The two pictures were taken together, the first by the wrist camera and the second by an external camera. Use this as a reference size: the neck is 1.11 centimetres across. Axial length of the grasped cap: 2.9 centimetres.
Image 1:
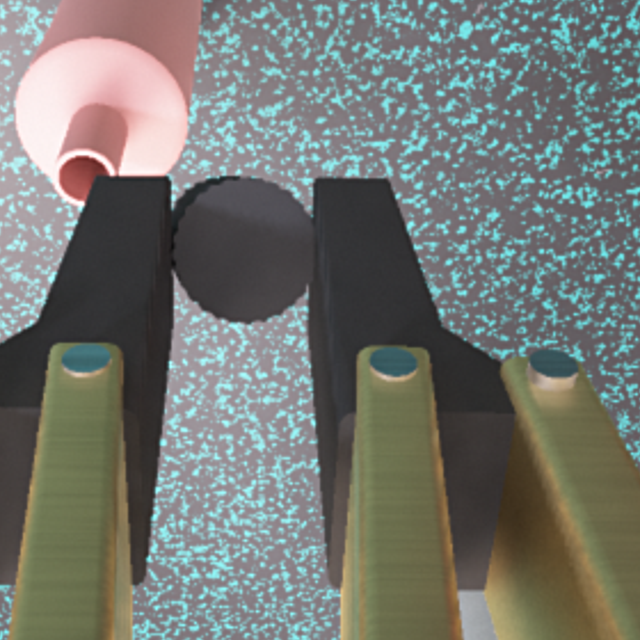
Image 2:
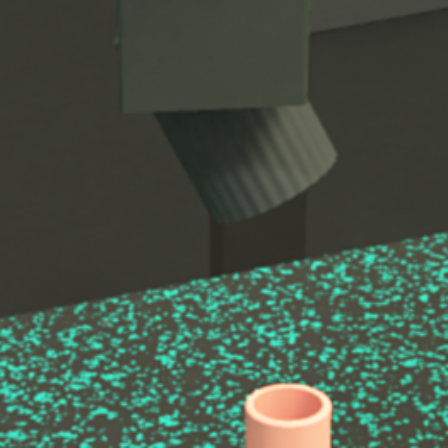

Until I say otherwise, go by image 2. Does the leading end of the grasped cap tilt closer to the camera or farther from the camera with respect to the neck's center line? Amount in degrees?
closer, 6°
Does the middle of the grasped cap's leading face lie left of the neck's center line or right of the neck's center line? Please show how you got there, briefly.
Leading end at [273, 186], neck at [287, 404]
Gap along the axis ≈ 21.1 mm
Pushed straight on, it lands at [272, 319]
Its miss has a component of 16.7 px left
Scale that way ≈ 7.39 px/mm
Offset = 16.7 / 7.39 = 2.3 mm
Answer: left
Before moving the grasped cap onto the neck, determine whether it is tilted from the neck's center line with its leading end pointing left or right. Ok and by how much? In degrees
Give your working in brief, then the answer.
Leading end at [273, 186]
10 mm back along its center line: [240, 125]
If it were straight, that would be at [274, 119]
The difference has a component of 33.9 px left
At about 7.48 px/mm, that's 33.9 / 7.48 = 4.5 mm
Its rear end leans asin(4.5 / 10) = 27° that way, so its leading end points right
Answer: right, 27°
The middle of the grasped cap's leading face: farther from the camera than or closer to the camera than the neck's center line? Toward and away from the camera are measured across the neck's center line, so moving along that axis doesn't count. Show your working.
Image 2: leading end at [273, 186], neck at [287, 404]
Image 1: leading end at [225, 236], neck at [84, 178]
Let g be the gap along the axis, d the offset away from image 2's camera, and s the offset to the right in image 2
s ≈ -2.3 mm
In image 2 it looks 30.6 mm out along the axis: 0.87 g + 0.5 d = 30.6
In image 1 it looks 23.2 mm across the axis (right is positive): 0.96 d + 0.26 s = 23.2
Solving: g = 20.9 mm, d = 24.8 mm
Answer: farther
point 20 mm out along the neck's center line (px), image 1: [67, 237]
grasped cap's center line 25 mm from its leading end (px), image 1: [242, 248]
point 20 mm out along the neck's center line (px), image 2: [289, 270]
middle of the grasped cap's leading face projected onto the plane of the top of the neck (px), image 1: [227, 174]
